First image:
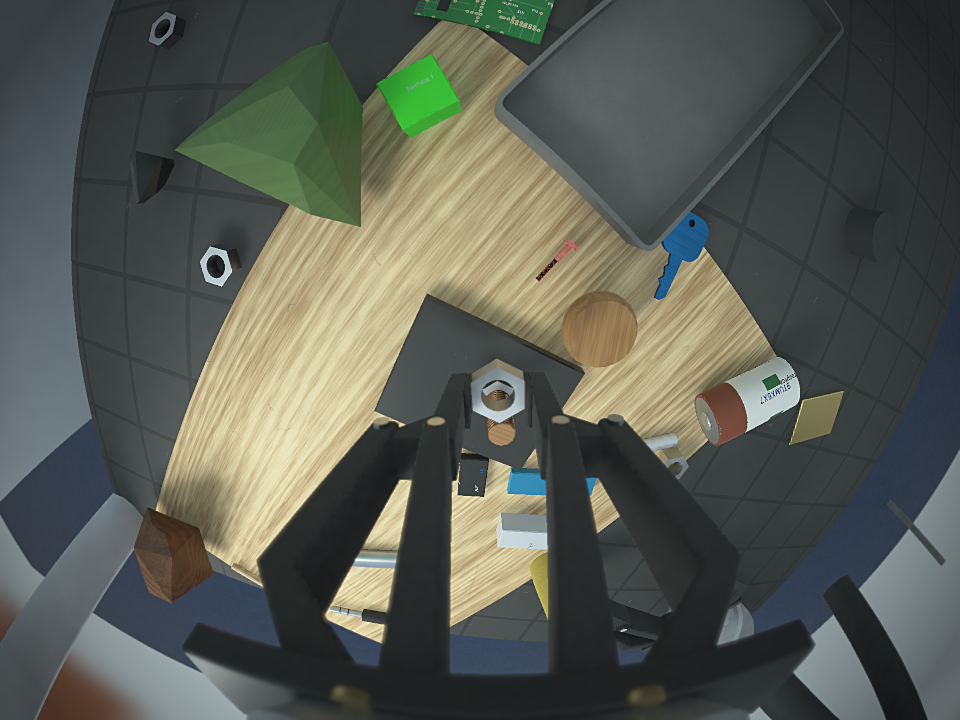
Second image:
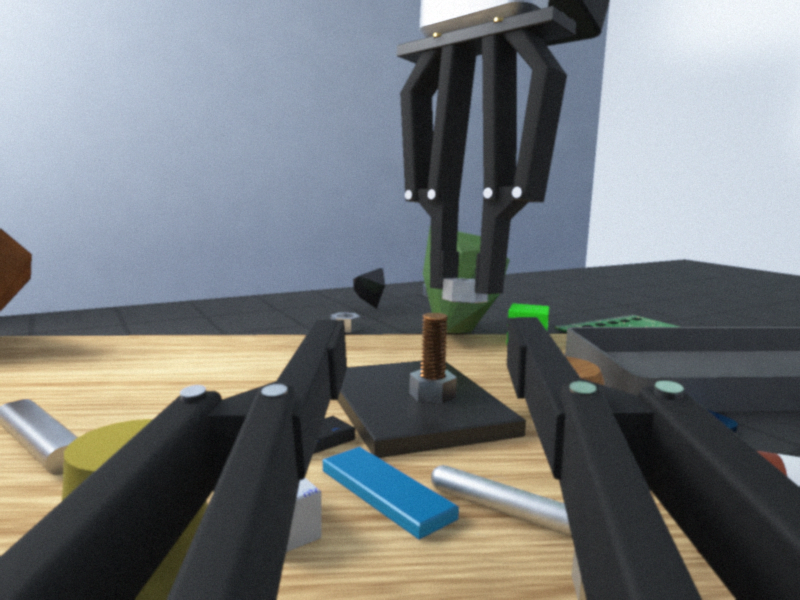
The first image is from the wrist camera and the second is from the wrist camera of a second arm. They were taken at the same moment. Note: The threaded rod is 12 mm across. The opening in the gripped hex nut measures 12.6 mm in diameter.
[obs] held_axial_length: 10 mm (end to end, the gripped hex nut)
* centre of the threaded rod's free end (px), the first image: (502, 434)
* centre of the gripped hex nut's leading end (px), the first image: (498, 385)
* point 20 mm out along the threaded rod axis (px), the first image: (505, 463)
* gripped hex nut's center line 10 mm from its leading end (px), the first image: (498, 395)
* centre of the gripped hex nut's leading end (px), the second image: (464, 300)
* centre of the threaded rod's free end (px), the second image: (435, 315)
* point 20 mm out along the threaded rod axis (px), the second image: (436, 272)
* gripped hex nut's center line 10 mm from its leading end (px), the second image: (465, 280)
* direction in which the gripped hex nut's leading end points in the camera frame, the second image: [-0.04, 0.99, 0.11]
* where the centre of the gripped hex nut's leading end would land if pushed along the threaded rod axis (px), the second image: (464, 306)
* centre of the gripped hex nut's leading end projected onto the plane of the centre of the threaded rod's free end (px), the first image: (497, 381)

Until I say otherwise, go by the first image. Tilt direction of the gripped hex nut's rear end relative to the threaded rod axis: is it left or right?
left

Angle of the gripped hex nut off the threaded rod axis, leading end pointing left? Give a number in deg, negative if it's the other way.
-3

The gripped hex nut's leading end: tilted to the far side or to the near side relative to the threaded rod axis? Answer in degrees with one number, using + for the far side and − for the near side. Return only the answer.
5

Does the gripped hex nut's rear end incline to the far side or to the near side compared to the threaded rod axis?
near side

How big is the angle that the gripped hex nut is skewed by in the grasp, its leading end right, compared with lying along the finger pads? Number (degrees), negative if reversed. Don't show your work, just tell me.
0

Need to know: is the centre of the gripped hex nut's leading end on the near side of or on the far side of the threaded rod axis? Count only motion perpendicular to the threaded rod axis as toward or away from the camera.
near side

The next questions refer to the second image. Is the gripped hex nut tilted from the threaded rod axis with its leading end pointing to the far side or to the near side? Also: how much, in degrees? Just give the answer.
near side, 6°

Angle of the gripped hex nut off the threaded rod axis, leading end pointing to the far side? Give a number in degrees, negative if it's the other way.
-6
